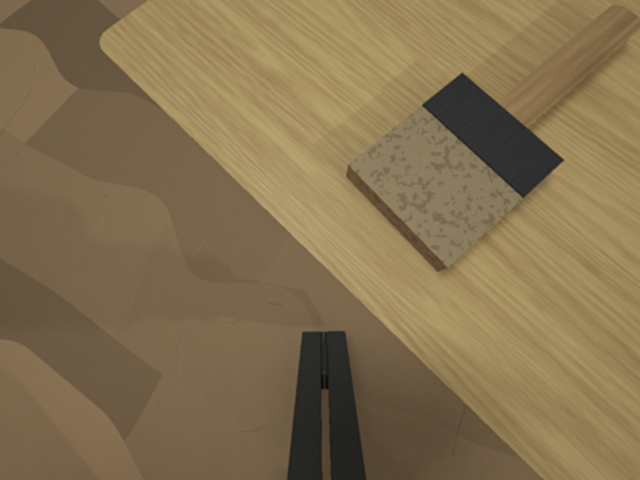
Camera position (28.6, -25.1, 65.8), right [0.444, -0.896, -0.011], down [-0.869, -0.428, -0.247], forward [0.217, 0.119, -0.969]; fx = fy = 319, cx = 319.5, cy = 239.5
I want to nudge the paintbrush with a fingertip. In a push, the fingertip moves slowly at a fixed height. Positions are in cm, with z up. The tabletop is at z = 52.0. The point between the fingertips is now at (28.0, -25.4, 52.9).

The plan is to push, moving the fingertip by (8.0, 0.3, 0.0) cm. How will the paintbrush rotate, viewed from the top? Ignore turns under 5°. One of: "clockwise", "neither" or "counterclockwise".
clockwise

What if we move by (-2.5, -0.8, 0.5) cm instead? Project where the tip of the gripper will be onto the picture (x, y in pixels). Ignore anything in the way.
(313, 417)

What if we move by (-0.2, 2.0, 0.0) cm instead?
(274, 320)
